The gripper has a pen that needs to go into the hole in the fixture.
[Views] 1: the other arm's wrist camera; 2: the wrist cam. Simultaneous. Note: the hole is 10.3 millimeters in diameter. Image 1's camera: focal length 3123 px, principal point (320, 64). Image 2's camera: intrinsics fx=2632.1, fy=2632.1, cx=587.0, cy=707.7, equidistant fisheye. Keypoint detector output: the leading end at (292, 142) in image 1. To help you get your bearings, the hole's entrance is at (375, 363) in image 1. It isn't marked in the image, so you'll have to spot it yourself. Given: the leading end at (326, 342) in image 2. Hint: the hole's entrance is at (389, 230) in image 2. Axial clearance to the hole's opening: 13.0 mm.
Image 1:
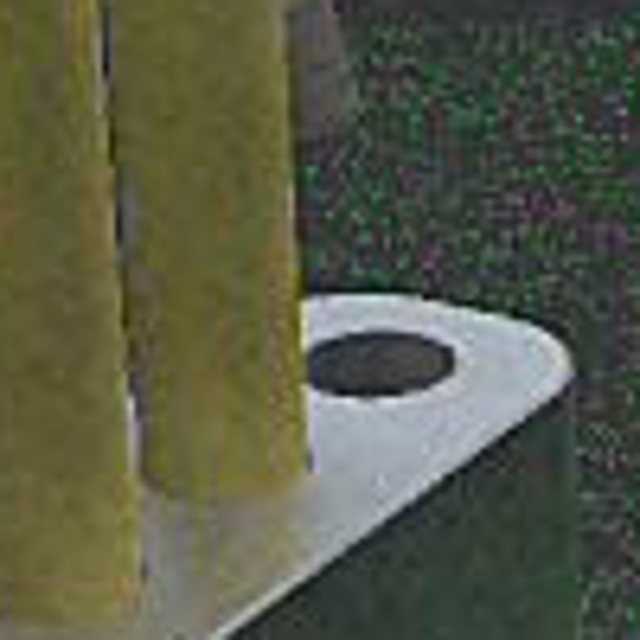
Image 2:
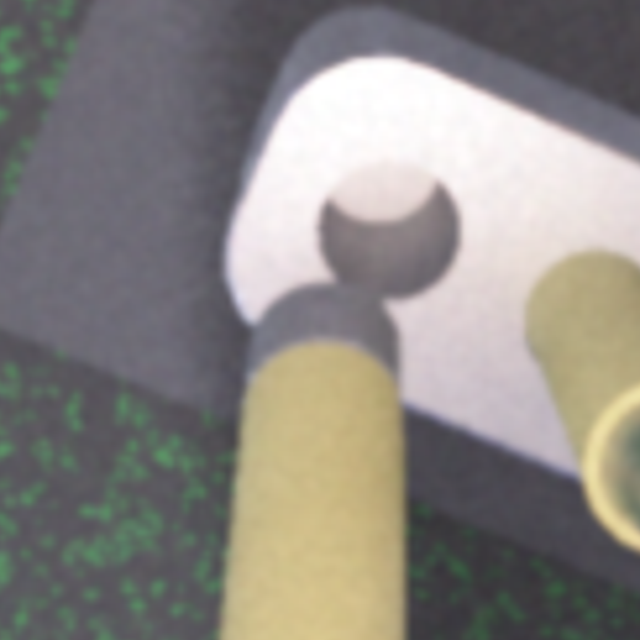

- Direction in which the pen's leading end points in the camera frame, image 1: [0.29, 0.92, 0.24]
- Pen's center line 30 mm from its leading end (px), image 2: (315, 577)
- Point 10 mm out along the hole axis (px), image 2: (392, 253)
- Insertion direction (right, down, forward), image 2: [-0.10, -0.32, 0.94]
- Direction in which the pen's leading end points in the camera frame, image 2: [-0.07, -0.56, 0.83]
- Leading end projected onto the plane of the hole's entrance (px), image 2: (326, 307)
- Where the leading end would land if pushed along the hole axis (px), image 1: (303, 332)

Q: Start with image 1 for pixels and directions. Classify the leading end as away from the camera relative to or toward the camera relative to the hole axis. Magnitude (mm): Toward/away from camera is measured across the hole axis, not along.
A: Away, 5.4 mm

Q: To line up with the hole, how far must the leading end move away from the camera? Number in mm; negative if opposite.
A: -5.4

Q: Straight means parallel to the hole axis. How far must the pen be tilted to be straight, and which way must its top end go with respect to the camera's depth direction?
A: 4 degrees, top end toward the camera

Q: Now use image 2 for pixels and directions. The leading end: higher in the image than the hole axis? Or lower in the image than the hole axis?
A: Lower
